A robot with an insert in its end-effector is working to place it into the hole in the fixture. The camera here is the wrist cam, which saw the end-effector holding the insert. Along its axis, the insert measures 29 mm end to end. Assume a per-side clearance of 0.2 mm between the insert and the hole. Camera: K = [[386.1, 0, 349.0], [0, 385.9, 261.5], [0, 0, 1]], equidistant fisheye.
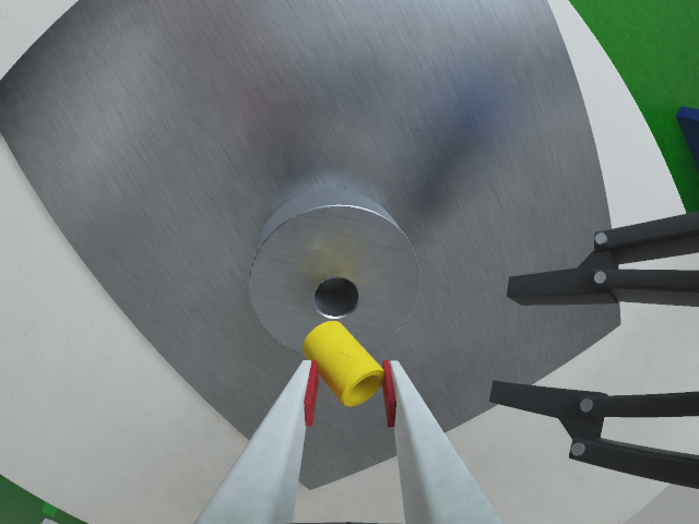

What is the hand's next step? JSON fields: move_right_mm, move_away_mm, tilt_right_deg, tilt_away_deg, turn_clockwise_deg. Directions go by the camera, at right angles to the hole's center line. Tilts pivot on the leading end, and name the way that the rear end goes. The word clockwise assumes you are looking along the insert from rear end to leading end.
{"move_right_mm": 8.7, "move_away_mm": -5.9, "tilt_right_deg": -25, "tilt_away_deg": -15, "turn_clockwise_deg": 0}

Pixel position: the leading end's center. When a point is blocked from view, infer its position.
[323, 340]

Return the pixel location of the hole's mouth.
[336, 298]

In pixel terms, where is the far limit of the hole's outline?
[339, 316]

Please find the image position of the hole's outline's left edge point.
[314, 302]

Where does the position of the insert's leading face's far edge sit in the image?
[324, 355]

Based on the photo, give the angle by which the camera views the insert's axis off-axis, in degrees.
54°

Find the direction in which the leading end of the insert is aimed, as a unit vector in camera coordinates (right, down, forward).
[-0.56, -0.50, 0.66]

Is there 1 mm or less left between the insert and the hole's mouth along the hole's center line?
no

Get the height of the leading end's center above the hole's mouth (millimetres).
22.2 mm

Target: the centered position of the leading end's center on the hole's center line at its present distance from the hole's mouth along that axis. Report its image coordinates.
[342, 325]

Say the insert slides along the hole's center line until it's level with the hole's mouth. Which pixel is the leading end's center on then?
[319, 312]
